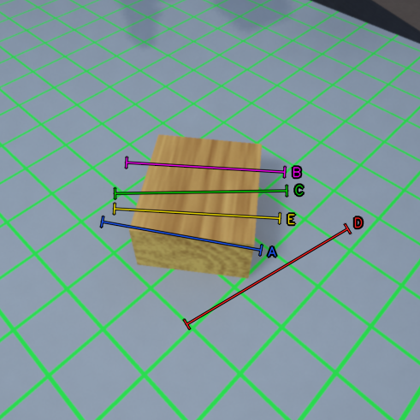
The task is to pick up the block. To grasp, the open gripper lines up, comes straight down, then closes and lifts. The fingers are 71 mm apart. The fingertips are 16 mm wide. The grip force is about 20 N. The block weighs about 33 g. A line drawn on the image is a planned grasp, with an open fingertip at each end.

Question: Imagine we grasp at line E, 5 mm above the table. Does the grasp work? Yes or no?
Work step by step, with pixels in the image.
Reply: Open fingertips: (114, 208) and (279, 218)
Way in: clear.
The fingers overlap it by 19 mm from their tips.
Width at the pads: 45 mm
Once gripped, the pads press on it head-on.
Weight: about 33 g
Center of mass: (201, 202), 0 mm horizontally from the middle of where it's gripped
The pads can hold that.
Answer: Yes
